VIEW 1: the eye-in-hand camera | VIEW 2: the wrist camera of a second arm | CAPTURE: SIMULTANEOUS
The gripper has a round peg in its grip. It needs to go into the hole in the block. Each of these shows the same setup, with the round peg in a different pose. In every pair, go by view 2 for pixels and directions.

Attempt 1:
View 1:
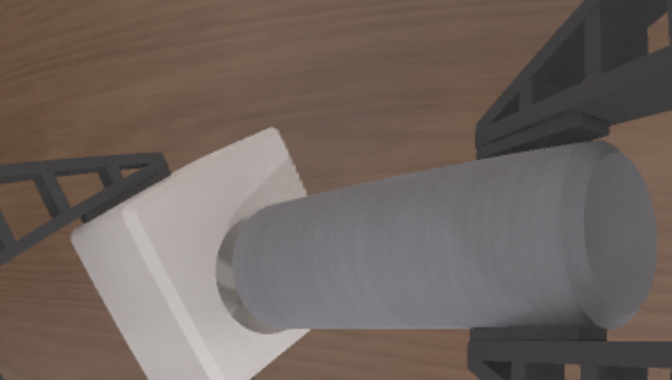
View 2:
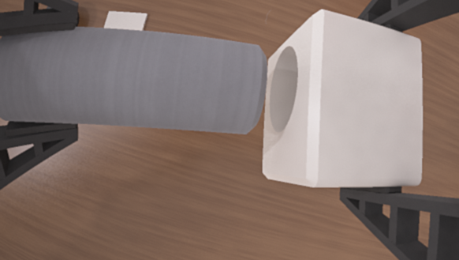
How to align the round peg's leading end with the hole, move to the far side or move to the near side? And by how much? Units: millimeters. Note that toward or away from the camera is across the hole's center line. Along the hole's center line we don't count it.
2.3 mm to the far side
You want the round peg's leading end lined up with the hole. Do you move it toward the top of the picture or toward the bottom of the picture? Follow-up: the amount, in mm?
1.2 mm up
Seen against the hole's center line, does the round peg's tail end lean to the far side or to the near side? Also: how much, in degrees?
1° to the near side
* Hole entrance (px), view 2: [281, 88]
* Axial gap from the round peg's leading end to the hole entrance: 8.2 mm

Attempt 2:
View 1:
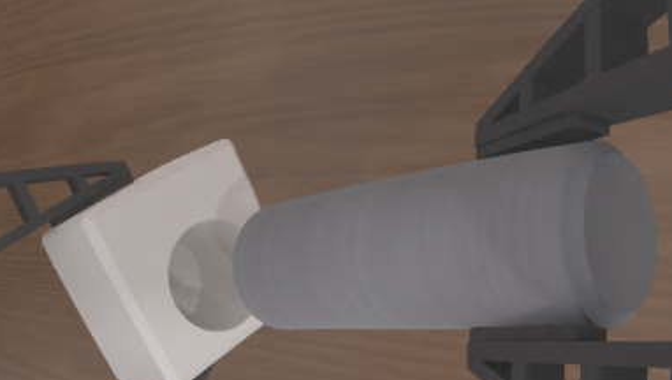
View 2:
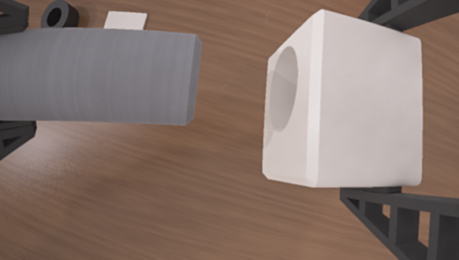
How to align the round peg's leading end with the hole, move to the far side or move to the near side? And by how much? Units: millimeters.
0.0 mm
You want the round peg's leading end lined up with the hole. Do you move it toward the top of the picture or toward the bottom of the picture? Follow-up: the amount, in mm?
0.0 mm
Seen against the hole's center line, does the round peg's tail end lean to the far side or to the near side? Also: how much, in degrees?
0°
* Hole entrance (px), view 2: [281, 88]
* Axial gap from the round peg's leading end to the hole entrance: 25.0 mm

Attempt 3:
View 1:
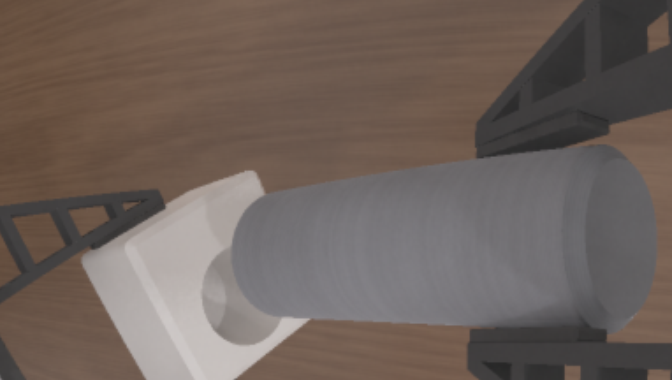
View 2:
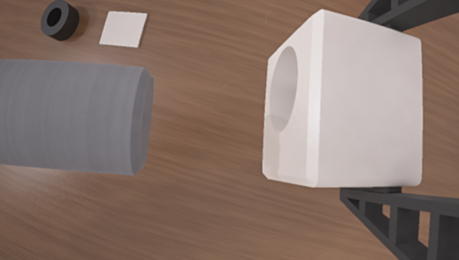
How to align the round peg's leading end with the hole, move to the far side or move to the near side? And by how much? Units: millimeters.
12.2 mm to the far side
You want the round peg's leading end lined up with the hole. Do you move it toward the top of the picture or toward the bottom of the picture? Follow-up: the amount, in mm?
11.2 mm up
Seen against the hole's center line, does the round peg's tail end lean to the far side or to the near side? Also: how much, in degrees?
0°
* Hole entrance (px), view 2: [281, 88]
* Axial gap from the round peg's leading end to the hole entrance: 36.7 mm
